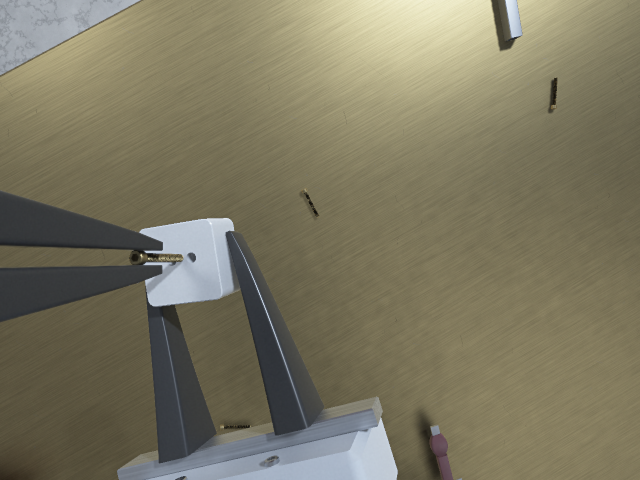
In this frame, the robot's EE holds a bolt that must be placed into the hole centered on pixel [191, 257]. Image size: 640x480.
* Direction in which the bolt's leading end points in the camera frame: [0.24, 0.04, 0.97]
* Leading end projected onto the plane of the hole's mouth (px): (181, 257)
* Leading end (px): (180, 258)
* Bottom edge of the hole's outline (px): (192, 263)
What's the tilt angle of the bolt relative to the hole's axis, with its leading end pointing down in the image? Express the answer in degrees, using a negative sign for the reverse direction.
6.0
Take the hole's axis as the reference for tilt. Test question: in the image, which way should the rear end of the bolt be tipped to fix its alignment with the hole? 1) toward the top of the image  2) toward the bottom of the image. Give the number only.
2
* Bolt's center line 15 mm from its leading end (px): (154, 257)
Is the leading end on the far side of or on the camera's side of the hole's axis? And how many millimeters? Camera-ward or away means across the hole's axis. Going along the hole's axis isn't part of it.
4 mm to the far side
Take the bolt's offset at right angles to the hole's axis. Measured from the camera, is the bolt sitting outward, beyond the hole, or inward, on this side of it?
Outward
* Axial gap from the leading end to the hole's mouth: 1 mm
